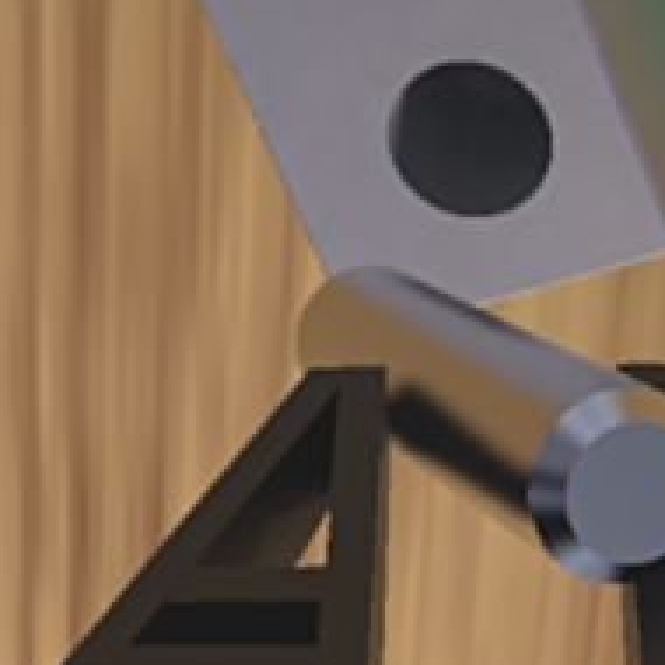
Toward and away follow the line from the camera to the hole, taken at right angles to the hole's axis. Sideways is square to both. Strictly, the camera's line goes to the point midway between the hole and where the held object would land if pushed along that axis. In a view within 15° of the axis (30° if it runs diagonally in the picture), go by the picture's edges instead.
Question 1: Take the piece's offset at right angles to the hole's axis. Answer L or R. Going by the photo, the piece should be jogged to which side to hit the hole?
R
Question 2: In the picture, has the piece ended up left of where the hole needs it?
Yes
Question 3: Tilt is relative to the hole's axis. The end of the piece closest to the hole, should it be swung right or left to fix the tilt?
It should be swung right.
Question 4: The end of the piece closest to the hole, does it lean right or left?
It leans left.
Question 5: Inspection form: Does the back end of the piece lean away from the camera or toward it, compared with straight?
The back end leans 30° toward the camera.
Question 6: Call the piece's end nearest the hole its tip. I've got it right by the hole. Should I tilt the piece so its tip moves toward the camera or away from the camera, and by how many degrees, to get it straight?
Tip toward the camera, 30°
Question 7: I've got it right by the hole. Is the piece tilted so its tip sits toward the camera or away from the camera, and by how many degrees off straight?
Tip away from the camera, 30°
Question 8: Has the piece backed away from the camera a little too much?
Yes
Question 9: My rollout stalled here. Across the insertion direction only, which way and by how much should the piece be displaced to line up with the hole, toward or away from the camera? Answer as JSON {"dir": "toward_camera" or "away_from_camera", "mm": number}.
{"dir": "toward_camera", "mm": 3.0}
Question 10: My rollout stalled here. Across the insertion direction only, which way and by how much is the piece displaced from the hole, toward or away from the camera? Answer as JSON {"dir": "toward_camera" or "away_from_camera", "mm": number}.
{"dir": "away_from_camera", "mm": 3.0}
